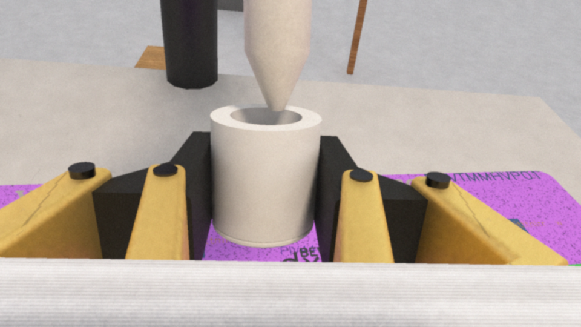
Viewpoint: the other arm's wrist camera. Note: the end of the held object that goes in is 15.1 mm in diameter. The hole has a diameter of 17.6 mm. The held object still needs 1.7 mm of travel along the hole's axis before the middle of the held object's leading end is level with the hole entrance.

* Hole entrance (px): (266, 115)
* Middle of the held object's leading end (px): (276, 109)
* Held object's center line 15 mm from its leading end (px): (277, 44)
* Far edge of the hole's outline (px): (267, 107)
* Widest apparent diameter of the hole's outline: 73 px
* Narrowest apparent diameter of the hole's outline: 18 px
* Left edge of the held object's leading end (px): (268, 109)
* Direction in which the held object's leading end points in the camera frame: [-0.02, 0.93, 0.35]
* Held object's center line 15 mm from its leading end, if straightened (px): (279, 44)
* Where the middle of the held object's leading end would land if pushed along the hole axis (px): (276, 116)
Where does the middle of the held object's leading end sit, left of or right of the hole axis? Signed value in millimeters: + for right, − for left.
2.4
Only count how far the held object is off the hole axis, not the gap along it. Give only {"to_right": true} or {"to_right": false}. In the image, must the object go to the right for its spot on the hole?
{"to_right": false}
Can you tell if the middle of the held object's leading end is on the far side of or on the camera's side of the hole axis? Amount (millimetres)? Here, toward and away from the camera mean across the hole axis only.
Camera's side, 0.1 mm
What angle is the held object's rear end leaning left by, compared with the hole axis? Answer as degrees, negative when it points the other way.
1
